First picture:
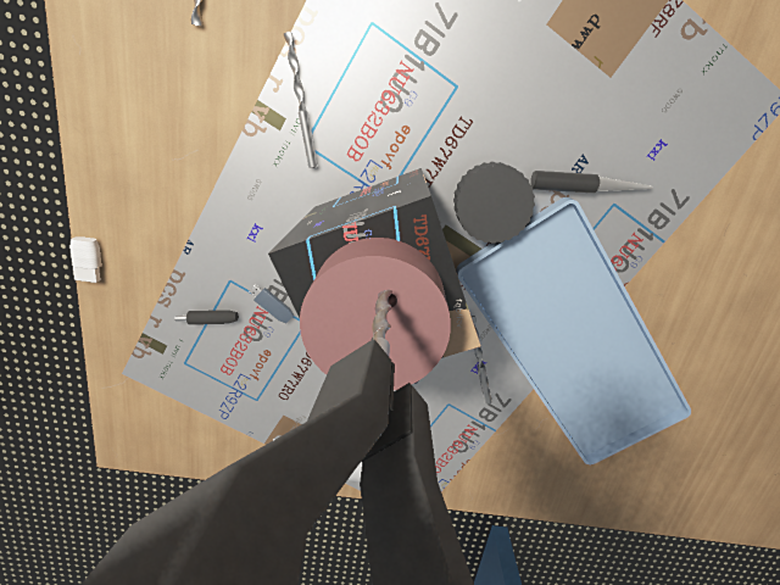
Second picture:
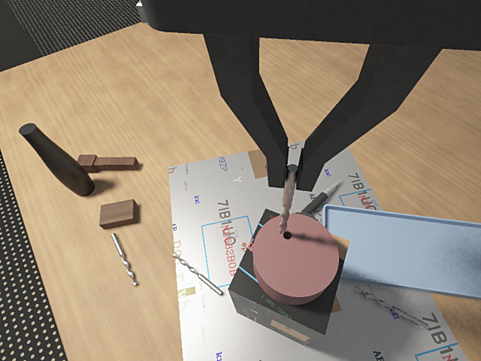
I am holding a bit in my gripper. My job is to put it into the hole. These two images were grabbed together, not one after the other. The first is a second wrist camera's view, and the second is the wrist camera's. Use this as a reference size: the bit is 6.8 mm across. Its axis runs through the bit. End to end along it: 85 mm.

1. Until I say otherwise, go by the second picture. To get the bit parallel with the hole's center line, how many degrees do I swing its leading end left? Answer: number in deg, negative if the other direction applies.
0
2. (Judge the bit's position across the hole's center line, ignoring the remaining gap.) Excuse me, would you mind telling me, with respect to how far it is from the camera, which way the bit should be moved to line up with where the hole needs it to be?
Nearer the camera
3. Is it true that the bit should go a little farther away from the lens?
No
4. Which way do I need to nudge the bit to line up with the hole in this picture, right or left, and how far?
Right, 5.1 mm
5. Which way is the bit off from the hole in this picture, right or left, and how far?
Left, 5.1 mm
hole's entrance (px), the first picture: [389, 300]
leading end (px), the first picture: [385, 293]
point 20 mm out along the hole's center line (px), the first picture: [387, 319]
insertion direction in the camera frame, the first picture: [-0.01, -0.37, 0.93]
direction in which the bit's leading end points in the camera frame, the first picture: [-0.01, -0.37, 0.93]
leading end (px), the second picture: [281, 230]
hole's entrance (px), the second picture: [287, 235]
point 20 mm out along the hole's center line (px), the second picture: [289, 225]
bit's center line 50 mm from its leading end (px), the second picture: [287, 199]
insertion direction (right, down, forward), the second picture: [0.02, 0.55, 0.83]
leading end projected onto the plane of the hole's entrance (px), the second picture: [281, 232]
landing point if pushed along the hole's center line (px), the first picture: [385, 289]
